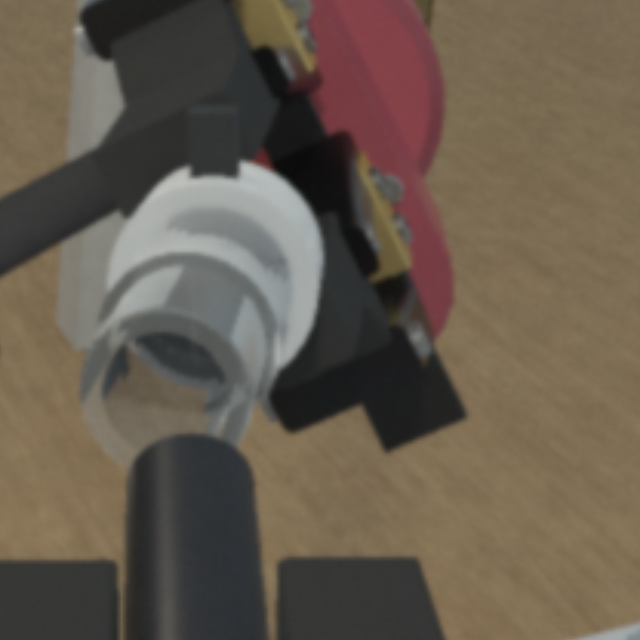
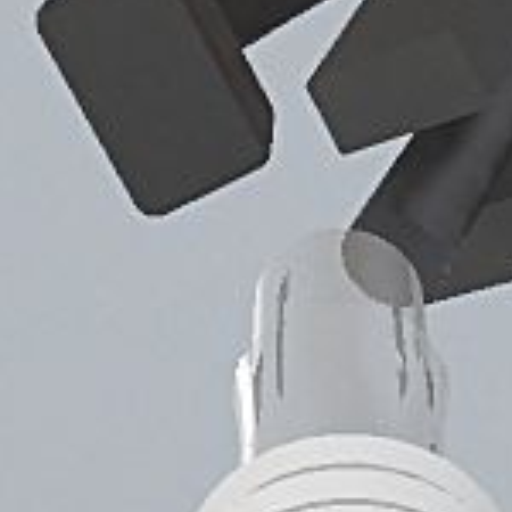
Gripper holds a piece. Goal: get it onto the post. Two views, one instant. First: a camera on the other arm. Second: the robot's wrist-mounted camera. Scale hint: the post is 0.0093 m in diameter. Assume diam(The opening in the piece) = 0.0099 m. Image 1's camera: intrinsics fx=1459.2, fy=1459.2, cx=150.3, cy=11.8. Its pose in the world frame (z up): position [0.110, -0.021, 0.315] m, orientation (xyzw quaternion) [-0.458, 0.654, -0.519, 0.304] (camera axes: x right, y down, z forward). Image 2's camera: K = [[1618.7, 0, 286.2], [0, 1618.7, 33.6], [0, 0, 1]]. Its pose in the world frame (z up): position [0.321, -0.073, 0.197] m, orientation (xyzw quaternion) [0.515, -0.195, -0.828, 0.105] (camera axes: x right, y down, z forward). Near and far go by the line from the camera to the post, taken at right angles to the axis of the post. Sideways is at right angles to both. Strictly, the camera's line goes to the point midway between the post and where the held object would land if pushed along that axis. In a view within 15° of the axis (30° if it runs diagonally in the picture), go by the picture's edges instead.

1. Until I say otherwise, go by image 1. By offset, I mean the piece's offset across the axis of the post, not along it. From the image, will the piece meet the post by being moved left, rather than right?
No

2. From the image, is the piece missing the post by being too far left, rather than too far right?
Yes

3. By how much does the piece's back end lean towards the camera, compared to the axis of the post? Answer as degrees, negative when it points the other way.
-19

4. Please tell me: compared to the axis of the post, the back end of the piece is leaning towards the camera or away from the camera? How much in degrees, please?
Away, 19°

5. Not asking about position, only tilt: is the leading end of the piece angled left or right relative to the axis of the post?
Left

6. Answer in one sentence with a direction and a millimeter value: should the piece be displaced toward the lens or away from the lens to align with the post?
It should be displaced 1.0 mm away from the lens.

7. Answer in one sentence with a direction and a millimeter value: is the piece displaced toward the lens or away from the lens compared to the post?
It is displaced 1.0 mm toward the lens.
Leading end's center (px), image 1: [164, 395]
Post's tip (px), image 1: [190, 485]
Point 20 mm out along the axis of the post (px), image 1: [184, 323]
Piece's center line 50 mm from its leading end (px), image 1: [229, 245]
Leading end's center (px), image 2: [338, 299]
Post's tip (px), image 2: [392, 260]
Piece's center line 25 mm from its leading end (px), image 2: [345, 497]
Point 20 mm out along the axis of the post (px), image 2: [312, 389]
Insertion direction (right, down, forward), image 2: [0.36, -0.37, 0.86]
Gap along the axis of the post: 9.1 mm
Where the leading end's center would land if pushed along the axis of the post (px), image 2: [373, 245]
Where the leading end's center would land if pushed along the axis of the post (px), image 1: [165, 474]
